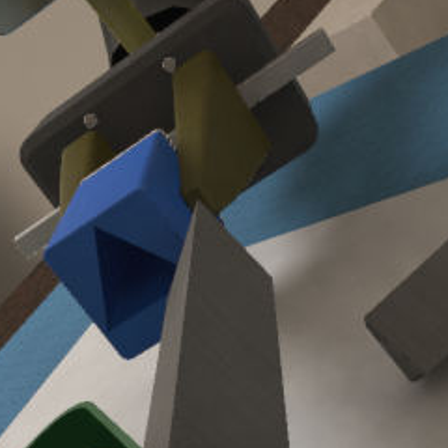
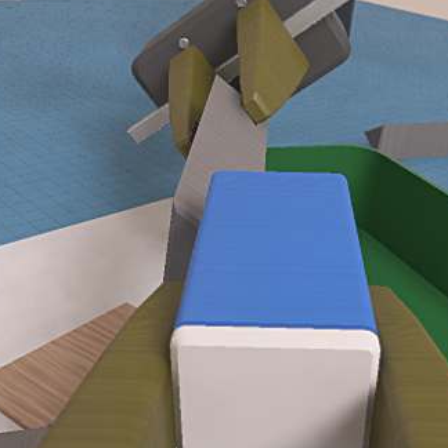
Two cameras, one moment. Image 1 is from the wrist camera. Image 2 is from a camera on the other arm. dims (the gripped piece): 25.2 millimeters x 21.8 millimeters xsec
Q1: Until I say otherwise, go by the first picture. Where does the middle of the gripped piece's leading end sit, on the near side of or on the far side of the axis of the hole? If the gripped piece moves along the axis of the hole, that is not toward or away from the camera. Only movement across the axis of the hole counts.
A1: Near side
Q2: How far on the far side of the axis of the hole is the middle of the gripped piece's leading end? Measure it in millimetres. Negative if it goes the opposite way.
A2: -9.1
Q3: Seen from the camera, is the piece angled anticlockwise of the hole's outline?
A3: No
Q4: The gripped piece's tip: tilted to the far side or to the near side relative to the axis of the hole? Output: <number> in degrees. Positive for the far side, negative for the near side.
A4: 0.0
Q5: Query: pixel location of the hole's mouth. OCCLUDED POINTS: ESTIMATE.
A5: [133, 278]
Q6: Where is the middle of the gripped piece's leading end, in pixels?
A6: [212, 257]
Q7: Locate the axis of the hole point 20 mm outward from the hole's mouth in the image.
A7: [124, 312]
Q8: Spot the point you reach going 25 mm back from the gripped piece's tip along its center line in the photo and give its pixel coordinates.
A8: [210, 299]
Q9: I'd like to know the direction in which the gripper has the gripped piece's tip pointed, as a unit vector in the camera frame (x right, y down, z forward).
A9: [0.01, -0.49, 0.87]
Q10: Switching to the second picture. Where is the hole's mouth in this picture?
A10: [277, 239]
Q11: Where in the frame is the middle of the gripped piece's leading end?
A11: [196, 255]
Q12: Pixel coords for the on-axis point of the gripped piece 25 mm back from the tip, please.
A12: [207, 209]
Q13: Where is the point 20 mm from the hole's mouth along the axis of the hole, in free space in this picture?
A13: [278, 202]
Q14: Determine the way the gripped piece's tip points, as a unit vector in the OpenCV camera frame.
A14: [-0.01, 0.47, -0.88]
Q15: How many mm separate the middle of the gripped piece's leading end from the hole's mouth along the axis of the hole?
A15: 1.4 mm
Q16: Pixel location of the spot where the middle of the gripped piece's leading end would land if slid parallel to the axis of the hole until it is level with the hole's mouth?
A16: [196, 258]
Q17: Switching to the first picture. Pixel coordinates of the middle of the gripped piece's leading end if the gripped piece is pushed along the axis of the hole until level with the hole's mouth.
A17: [212, 255]
